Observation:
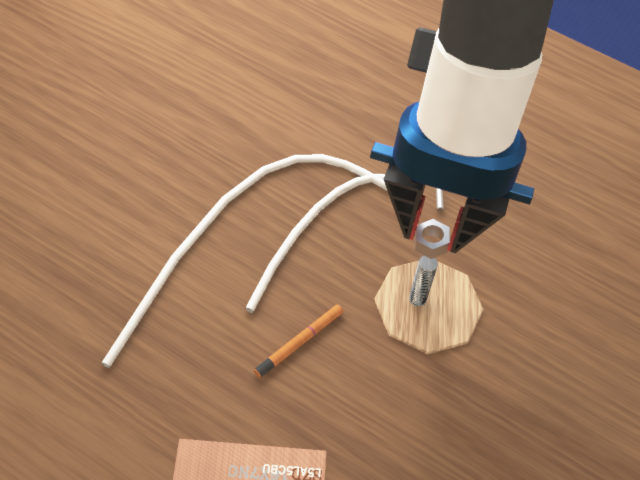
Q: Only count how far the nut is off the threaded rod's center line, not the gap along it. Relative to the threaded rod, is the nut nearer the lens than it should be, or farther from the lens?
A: Farther
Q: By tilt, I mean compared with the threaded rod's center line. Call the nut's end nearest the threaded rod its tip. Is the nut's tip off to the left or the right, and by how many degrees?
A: The right, 5°
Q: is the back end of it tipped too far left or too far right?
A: left
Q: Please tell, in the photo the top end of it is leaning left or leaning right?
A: left
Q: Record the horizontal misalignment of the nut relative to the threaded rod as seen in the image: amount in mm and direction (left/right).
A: 1 mm left
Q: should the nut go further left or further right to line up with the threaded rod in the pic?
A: further right
